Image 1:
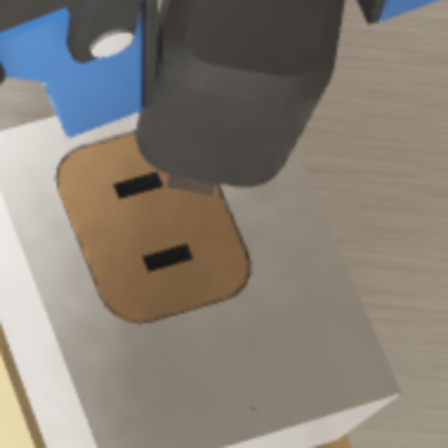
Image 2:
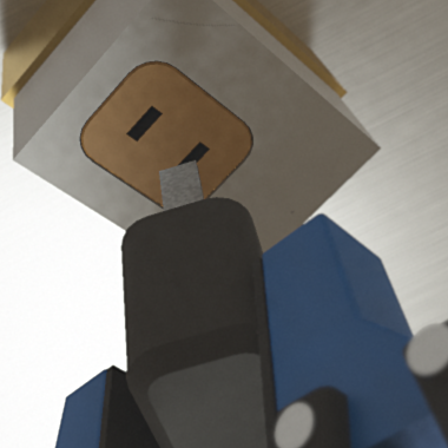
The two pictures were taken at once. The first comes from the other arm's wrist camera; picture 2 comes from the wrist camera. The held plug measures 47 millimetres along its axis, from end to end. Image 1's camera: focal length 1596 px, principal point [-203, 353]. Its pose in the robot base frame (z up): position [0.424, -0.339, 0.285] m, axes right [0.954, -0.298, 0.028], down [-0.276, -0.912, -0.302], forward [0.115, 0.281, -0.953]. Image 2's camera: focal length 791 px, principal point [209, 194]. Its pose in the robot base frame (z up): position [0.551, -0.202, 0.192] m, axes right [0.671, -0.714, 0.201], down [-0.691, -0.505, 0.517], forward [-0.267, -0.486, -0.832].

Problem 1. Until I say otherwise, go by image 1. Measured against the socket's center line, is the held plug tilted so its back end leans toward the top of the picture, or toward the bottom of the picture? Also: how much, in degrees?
down, 1°

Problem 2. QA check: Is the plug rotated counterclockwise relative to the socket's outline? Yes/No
No

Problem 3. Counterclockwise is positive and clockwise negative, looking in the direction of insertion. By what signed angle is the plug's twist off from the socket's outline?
-31°

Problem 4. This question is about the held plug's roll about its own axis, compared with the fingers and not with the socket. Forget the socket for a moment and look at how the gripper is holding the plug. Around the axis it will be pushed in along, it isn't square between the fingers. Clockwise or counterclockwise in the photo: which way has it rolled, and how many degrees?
clockwise, 31 degrees

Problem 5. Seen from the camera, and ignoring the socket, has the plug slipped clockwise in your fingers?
Yes

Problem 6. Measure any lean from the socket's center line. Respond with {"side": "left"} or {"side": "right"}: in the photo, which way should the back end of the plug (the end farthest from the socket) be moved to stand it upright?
{"side": "right"}

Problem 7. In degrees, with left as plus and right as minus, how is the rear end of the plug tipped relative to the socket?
+6°

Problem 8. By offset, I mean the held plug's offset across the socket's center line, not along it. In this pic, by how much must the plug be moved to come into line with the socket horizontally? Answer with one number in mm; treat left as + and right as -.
+0.7 mm

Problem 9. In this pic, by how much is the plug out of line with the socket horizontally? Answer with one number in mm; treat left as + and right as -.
-0.7 mm

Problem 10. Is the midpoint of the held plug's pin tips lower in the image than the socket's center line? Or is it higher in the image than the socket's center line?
higher

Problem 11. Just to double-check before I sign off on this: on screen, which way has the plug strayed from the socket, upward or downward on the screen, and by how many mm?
Upward, 1.6 mm
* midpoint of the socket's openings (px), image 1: [152, 221]
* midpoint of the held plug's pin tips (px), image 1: [196, 146]
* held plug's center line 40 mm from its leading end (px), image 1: [251, 10]
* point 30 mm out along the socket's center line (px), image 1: [205, 138]
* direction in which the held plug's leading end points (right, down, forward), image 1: [0.08, 0.28, 0.96]
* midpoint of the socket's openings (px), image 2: [168, 141]
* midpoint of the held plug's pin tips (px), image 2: [189, 197]
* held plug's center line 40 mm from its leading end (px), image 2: [219, 379]
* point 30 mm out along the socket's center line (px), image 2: [197, 225]
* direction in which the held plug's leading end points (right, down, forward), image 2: [-0.12, -0.59, 0.80]
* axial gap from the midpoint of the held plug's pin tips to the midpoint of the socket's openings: 23.8 mm
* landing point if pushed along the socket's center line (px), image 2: [167, 133]
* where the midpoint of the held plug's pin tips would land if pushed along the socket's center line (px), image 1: [156, 211]

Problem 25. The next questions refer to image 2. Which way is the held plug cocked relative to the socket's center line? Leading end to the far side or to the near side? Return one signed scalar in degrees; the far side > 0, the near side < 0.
-3

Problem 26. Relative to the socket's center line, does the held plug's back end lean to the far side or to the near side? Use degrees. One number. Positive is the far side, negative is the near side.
3
